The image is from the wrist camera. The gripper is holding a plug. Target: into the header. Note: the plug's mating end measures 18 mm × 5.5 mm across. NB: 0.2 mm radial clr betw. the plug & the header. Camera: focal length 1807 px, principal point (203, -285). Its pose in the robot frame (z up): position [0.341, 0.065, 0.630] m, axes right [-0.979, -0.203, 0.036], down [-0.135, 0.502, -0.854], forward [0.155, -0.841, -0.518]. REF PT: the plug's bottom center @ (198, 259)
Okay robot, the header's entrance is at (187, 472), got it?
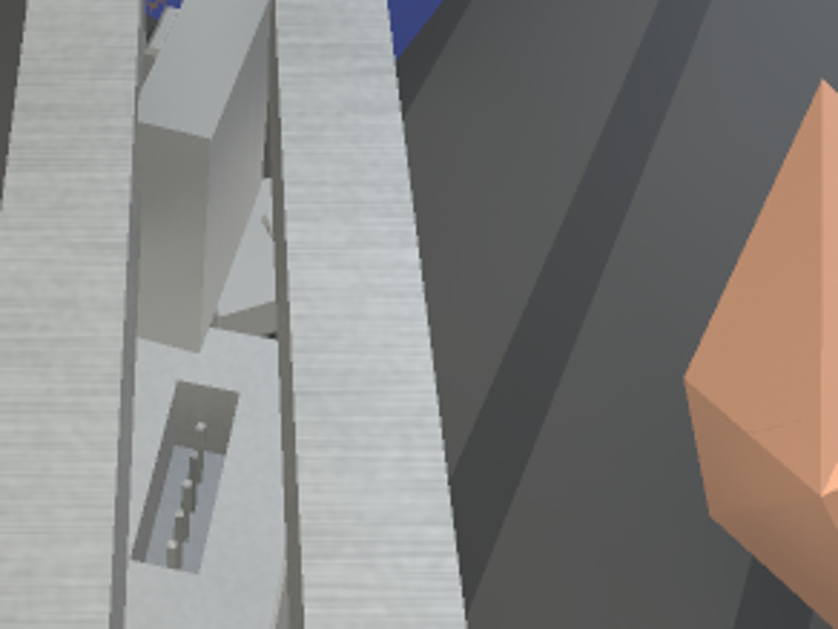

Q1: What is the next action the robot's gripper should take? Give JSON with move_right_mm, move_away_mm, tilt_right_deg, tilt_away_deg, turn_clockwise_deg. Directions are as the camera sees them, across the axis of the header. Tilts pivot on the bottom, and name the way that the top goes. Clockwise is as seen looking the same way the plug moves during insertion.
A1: {"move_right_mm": 0.0, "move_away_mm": 0.0, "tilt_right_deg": 0, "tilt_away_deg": 0, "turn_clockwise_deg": -5}
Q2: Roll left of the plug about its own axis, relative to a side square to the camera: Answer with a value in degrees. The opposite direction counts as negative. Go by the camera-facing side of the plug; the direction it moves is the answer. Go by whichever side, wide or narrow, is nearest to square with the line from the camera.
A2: 14
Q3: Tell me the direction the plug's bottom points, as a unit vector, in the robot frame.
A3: [0.00, 0.00, -1.00]
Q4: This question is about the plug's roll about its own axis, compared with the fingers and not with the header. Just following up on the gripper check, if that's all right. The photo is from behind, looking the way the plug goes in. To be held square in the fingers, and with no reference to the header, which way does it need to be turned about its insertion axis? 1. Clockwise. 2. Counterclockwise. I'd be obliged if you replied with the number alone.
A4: 2
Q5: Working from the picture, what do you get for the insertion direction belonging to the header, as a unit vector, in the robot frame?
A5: [0.00, 0.00, -1.00]
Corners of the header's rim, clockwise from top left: (177, 380), (240, 392), (198, 574), (129, 559)
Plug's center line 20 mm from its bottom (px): (208, 68)
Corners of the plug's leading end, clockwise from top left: (197, 171), (261, 187), (199, 356), (129, 338)
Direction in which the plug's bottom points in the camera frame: [-0.04, 0.85, 0.52]
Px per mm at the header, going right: 11.5
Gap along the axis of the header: 26 mm
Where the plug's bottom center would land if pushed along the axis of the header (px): (188, 472)
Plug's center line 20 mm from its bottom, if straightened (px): (208, 68)
